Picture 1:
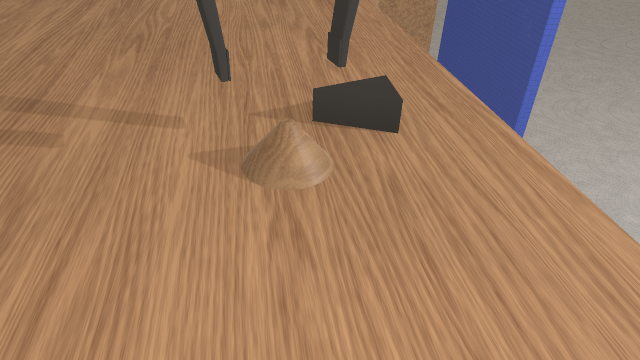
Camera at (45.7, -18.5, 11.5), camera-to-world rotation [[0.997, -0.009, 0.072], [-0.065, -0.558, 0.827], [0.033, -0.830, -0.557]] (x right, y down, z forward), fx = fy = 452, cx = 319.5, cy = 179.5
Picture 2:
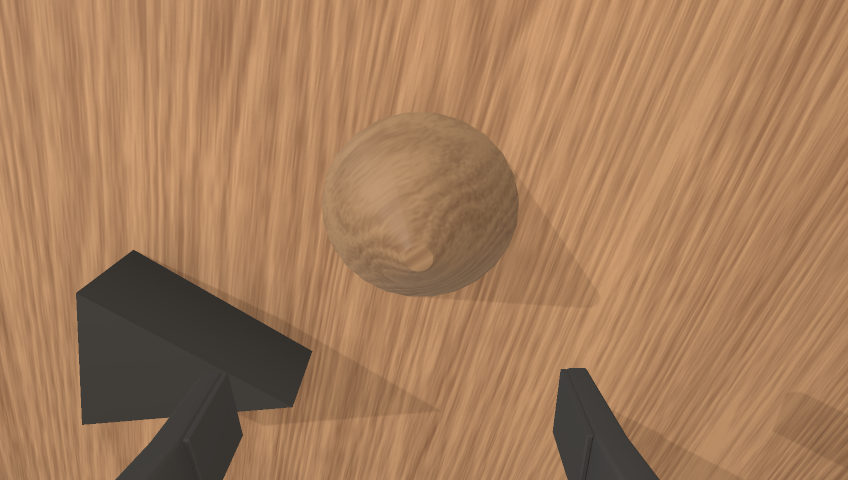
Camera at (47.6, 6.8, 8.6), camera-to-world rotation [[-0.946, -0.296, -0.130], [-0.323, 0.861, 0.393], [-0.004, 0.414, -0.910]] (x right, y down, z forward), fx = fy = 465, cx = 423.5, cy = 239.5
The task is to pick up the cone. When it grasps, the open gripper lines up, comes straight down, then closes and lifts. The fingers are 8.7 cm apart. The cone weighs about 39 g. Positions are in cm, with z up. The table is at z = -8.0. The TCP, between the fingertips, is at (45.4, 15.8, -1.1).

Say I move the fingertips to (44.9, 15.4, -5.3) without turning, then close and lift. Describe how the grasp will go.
The fingers miss it, and close on air.

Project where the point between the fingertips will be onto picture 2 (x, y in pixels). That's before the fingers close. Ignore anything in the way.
(419, 309)
